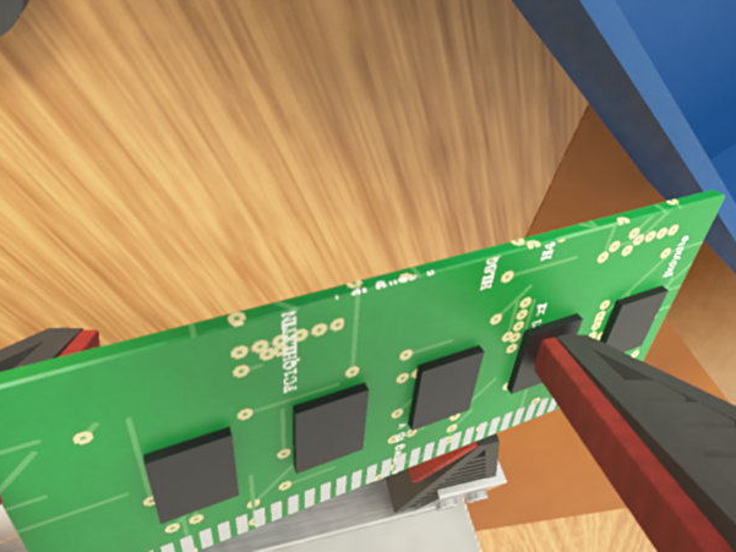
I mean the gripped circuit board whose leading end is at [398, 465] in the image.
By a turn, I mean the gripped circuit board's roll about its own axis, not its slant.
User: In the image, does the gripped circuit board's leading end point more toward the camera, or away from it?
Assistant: Away
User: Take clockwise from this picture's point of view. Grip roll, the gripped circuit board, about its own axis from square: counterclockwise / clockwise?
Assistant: Counterclockwise
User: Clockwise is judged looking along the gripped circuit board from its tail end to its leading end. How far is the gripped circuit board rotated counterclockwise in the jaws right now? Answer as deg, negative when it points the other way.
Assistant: +22
